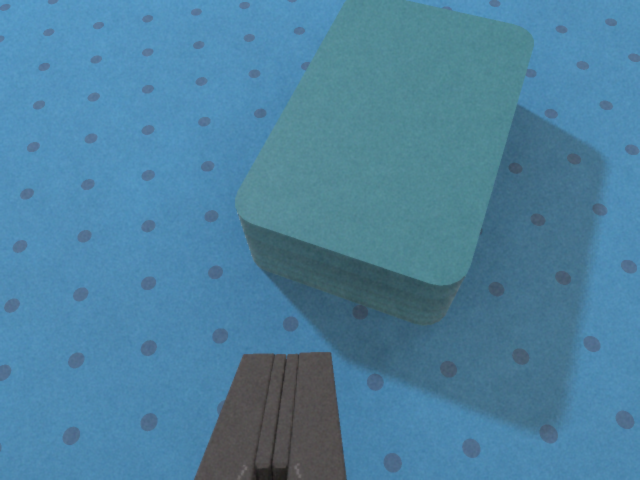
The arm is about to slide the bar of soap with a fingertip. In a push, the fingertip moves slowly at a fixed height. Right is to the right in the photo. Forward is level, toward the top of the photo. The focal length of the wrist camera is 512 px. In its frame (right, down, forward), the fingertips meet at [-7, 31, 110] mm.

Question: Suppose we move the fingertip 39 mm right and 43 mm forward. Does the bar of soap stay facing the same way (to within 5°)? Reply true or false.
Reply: false

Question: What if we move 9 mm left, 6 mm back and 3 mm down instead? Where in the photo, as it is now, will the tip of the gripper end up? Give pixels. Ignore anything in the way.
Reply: [249, 413]

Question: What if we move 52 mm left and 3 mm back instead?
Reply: [46, 401]
